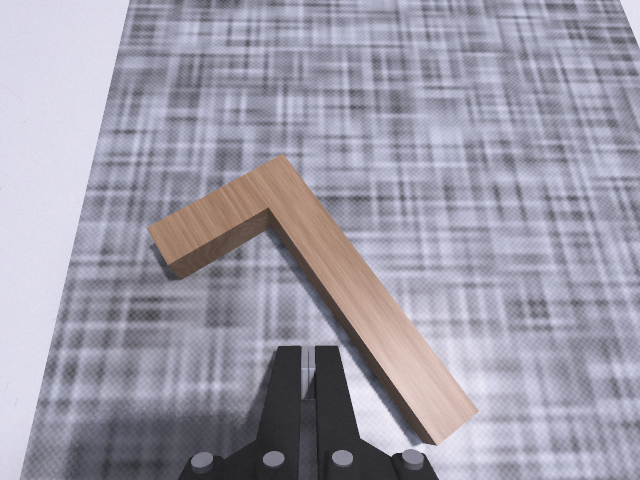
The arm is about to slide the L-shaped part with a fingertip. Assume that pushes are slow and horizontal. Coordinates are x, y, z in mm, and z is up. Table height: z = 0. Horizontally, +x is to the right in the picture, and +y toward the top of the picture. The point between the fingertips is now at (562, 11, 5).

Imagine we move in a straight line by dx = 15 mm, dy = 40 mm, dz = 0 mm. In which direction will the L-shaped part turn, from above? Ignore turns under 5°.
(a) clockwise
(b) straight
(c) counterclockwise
c

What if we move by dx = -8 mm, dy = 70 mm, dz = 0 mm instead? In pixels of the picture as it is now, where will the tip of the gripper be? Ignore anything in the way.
(291, 185)

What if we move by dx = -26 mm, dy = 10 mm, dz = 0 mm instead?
(235, 330)

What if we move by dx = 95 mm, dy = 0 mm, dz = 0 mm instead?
(573, 361)
